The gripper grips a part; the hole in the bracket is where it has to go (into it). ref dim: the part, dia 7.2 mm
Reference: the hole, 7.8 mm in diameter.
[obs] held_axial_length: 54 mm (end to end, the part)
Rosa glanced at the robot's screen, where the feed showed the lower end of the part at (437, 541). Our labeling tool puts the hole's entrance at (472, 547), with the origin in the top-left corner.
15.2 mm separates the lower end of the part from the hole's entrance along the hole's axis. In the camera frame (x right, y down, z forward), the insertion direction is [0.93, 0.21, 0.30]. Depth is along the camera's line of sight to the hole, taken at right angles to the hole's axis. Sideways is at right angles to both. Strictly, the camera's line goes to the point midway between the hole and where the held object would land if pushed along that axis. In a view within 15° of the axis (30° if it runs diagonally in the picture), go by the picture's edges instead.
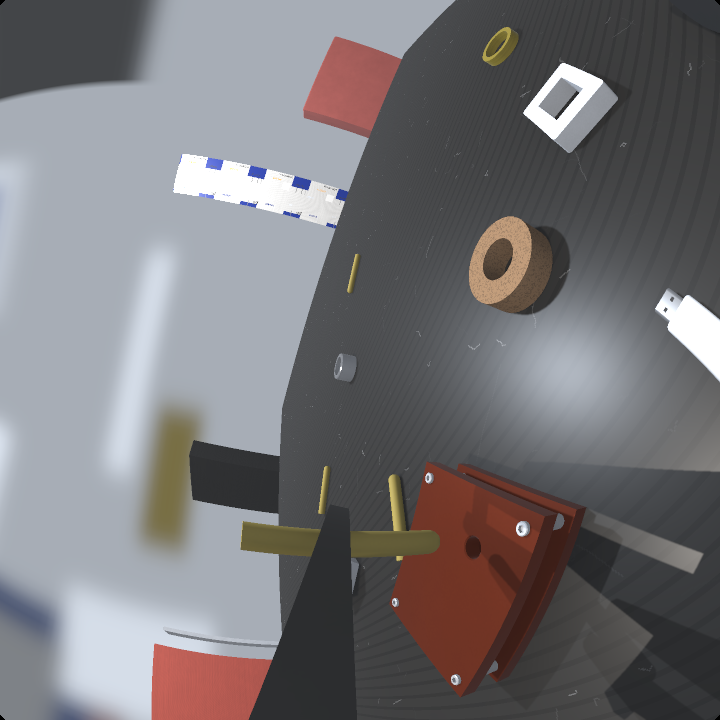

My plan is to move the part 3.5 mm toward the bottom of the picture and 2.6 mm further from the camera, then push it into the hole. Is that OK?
Yes. It's already straight, so go ahead.

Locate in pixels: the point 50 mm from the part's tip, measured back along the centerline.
(259, 537)

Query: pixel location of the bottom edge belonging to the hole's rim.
(473, 559)

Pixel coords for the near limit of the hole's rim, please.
(480, 546)

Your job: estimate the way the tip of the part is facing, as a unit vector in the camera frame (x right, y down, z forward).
[0.93, 0.21, 0.30]

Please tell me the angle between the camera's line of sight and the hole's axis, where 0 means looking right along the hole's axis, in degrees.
49°

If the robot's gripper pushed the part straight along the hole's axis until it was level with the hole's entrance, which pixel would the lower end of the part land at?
(476, 536)
